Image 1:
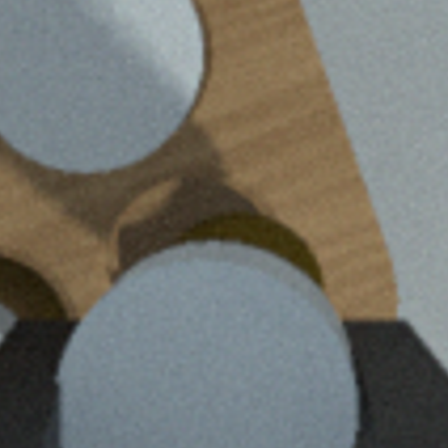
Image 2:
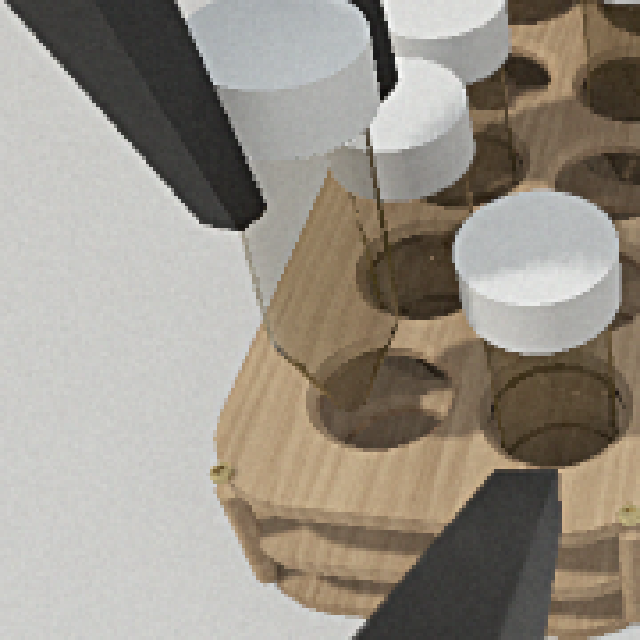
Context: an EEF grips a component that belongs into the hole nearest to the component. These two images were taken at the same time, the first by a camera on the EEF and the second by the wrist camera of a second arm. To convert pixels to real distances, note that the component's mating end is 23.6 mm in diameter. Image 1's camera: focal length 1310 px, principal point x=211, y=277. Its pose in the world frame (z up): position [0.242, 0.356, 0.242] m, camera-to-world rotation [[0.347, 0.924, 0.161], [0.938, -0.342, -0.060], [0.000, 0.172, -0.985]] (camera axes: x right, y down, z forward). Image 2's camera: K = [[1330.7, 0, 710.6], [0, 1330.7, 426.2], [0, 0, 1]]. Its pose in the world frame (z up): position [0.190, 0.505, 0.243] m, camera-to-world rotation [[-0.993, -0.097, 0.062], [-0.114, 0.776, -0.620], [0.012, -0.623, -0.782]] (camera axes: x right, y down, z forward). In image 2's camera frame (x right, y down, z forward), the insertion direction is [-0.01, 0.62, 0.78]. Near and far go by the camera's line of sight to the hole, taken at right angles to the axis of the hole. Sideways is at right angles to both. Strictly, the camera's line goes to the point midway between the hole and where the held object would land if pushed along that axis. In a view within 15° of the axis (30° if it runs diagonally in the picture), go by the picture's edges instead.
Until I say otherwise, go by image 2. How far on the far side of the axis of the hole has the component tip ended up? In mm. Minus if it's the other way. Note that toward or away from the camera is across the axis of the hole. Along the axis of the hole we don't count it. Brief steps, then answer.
Tip at x=350, y=400, hole at x=384, y=390
Gap along the axis ≈ 5.9 mm
Pushed straight in, it lands at x=356, y=420
Its miss has a component of 21.1 px towards the camera
Scale that way ≈ 3.81 px/mm
Offset = 21.1 / 3.81 = 5.5 mm
So: -5.5
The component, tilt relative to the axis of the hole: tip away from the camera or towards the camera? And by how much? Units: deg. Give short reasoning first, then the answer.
If it were straight, the component would be seen about 42° from end-on
It's seen about 45° from end-on
Its tail end leans 45 - 42 = 3° away from the camera, so its tip points towards the camera
So: 3 degrees towards
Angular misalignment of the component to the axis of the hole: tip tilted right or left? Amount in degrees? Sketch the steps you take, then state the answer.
Tip at x=350, y=400
50 mm back along its center line: x=305, y=191
If it were straight, that would be at x=289, y=204
The difference has a component of 19.1 px right
At about 6.3 px/mm, that's 19.1 / 6.3 = 3.0 mm
Its tail end leans asin(3.0 / 50) = 3° that way, so its tip points left
So: 3 degrees left
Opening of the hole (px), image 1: x=191, y=264
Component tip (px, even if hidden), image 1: x=247, y=272
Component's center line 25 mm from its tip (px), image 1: x=238, y=302
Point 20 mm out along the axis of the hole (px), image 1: x=189, y=287
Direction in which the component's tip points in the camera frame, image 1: [0.08, -0.17, 0.98]
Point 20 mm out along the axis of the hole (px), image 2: x=364, y=322
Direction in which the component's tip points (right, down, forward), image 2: [-0.05, 0.67, 0.74]
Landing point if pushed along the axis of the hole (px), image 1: x=246, y=265
